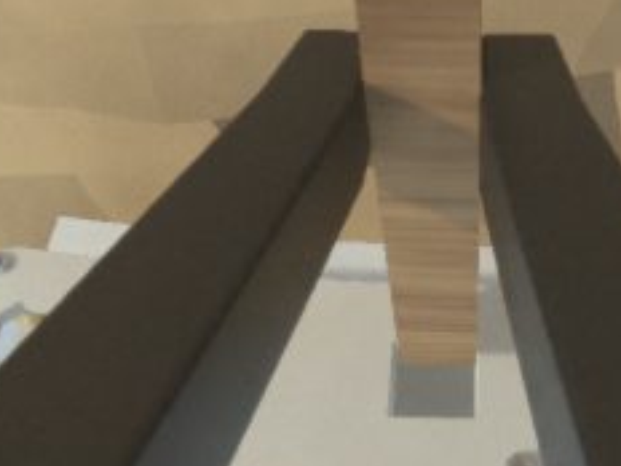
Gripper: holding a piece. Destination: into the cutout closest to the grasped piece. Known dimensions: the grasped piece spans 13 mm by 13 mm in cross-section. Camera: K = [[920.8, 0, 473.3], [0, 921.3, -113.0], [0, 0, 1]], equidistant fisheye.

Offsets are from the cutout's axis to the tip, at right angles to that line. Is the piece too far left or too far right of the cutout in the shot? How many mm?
Right, 1.7 mm
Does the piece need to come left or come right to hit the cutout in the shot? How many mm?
Left, 1.7 mm
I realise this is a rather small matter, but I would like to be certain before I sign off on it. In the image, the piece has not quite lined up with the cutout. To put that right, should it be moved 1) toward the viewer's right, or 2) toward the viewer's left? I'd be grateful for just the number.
2
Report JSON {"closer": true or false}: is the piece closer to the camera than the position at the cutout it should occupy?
{"closer": false}
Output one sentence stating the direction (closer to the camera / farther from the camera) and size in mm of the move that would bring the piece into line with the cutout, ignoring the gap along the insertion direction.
Move it 4.2 mm closer to the camera.
